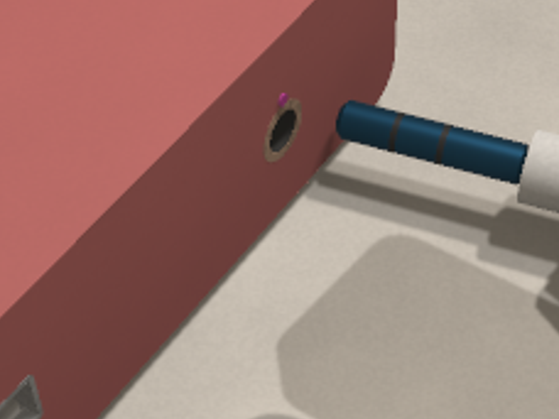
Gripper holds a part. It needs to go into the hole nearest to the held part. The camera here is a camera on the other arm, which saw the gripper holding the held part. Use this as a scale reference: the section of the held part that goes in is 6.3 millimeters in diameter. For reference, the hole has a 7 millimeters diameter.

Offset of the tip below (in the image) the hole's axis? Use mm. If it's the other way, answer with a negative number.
-5.3
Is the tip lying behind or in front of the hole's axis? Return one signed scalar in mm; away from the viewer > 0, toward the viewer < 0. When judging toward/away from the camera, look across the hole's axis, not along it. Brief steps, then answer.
Tip at (340,117), hole at (282,130)
Gap along the axis ≈ 1.4 mm
Pushed straight in, it lands at (333,114)
Its miss has a component of 39.3 px away from the viewer
Scale that way ≈ 2.62 px/mm
Offset = 39.3 / 2.62 = 15.0 mm
Answer: 15.0
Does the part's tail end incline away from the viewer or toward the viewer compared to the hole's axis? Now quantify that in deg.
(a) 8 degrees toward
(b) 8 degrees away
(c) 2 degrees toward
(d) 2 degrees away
b
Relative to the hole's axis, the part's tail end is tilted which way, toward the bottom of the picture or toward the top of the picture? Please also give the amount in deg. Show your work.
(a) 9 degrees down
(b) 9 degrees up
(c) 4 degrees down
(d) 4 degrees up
Tip at (340,117)
30 mm back along its center line: (528,166)
If it were straight, that would be at (512,193)
The difference has a component of 31.9 px toward the top of the picture
At about 6.77 px/mm, that's 31.9 / 6.77 = 4.7 mm
Its tail end leans asin(4.7 / 30) = 9° that way, so its tip points toward the bottom of the picture
Answer: b
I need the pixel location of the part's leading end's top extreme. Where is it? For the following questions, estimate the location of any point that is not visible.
(344,104)
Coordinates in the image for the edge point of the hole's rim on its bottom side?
(273,152)
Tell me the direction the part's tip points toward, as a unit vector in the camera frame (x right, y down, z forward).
[-0.92, -0.27, 0.30]
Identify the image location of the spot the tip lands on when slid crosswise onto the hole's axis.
(290,134)
